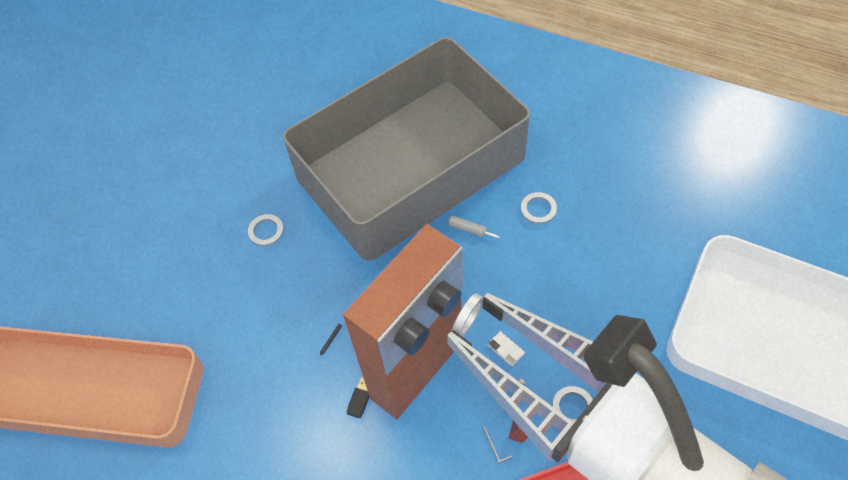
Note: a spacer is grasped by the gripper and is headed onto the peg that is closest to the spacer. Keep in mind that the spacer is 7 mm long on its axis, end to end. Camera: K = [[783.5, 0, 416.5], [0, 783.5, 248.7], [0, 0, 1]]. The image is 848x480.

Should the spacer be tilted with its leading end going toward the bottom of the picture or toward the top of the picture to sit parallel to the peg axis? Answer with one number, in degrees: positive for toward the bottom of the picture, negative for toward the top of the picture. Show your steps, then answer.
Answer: Leading end at [464, 314]
10 mm back along its center line: [475, 320]
If it were straight, that would be at [474, 321]
The difference has a component of 0.9 px toward the top of the picture
At about 1.3 px/mm, that's 0.9 / 1.3 = 0.7 mm
Its back end leans asin(0.7 / 10) = 4° that way, so its leading end points toward the bottom of the picture
Final answer: -4
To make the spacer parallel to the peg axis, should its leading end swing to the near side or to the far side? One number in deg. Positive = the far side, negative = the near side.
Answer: 5
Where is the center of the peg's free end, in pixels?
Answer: [452, 304]
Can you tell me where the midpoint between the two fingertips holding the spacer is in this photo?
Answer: [467, 318]
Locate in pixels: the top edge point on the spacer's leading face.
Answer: [476, 293]
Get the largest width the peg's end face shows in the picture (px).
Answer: 32 px
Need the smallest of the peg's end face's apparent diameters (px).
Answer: 9 px
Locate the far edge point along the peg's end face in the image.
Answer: [455, 306]
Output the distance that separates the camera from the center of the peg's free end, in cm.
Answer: 61.4 cm
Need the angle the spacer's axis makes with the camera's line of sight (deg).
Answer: 80°
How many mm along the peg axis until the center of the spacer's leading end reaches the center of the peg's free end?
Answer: 12.6 mm
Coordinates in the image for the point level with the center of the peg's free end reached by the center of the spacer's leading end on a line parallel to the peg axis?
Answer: [451, 305]
